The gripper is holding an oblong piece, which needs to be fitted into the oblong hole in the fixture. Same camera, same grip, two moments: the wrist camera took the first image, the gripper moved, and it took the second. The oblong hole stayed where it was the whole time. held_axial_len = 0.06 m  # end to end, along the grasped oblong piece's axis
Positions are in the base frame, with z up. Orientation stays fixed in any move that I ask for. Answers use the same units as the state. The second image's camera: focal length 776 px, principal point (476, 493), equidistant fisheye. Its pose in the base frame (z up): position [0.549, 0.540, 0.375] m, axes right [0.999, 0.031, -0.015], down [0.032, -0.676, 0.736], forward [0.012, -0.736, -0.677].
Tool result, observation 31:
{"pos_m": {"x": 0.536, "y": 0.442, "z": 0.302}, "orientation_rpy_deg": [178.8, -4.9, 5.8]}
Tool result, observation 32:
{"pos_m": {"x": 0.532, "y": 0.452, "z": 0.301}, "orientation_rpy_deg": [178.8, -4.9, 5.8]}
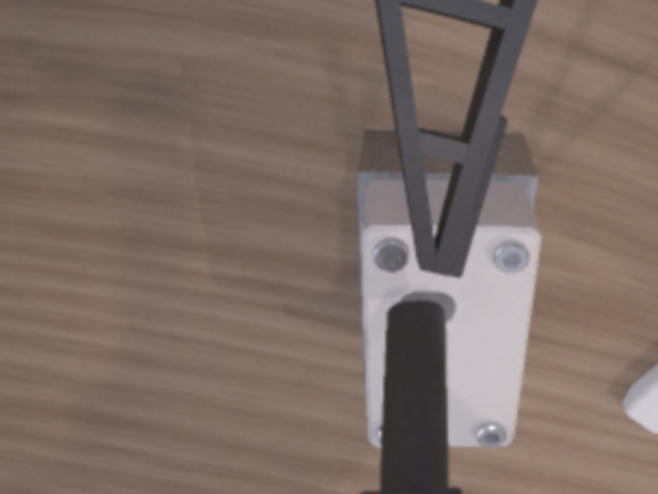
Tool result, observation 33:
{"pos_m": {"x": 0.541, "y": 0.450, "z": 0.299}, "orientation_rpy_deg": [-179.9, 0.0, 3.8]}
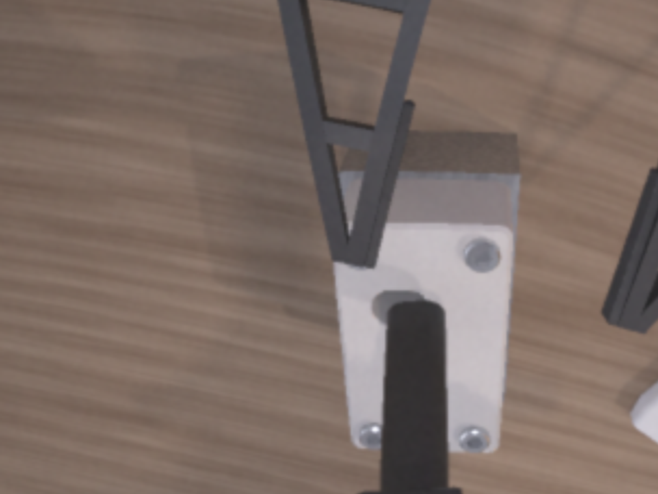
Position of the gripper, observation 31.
{"x": 0.536, "y": 0.442, "z": 0.302}

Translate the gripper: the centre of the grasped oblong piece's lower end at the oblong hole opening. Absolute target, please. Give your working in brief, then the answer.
Now at {"x": 0.541, "y": 0.450, "z": 0.299}
Move by {"x": -0.004, "y": -0.002, "z": -0.005}
x: 0.541 - 0.004 = 0.537
y: 0.450 - 0.002 = 0.448
z: 0.299 - 0.005 = 0.294
Final answer: {"x": 0.537, "y": 0.448, "z": 0.294}
